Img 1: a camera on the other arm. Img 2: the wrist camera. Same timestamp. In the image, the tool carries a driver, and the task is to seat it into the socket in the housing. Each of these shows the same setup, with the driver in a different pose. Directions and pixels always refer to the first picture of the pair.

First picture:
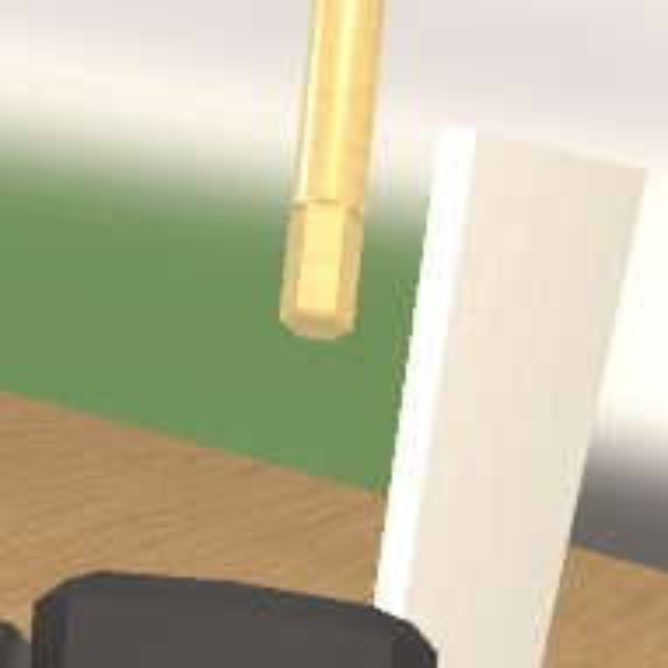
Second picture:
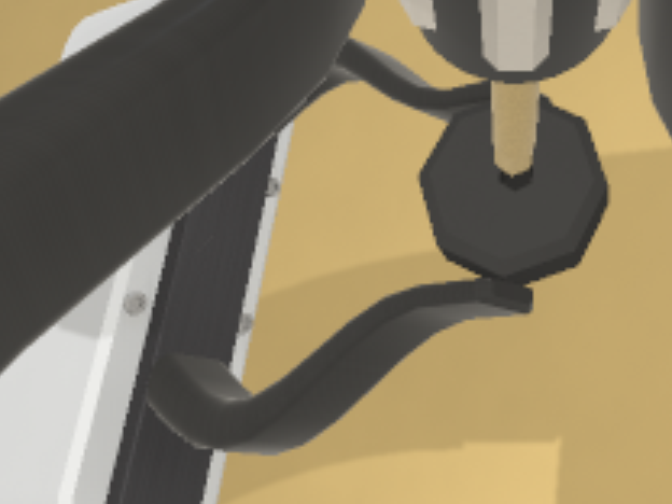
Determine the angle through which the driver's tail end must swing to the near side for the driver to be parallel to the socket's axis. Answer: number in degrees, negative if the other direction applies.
6
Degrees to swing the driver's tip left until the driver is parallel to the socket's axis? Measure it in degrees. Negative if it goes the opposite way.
0
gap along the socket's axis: 25.7 mm

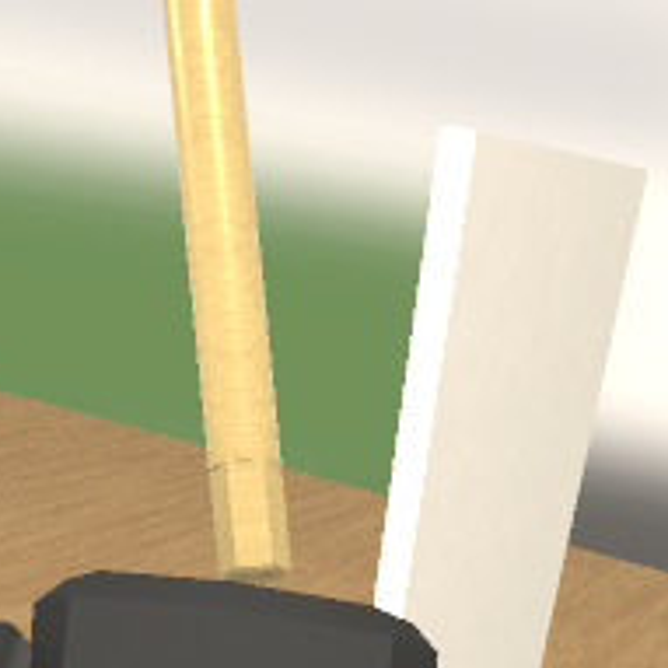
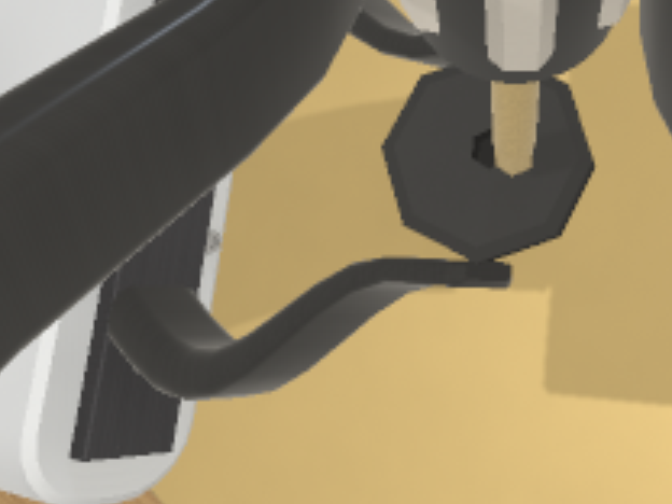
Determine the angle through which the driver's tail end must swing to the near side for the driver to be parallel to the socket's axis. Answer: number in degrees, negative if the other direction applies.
5
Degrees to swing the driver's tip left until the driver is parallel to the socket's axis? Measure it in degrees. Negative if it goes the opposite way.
12
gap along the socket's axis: 2.9 mm
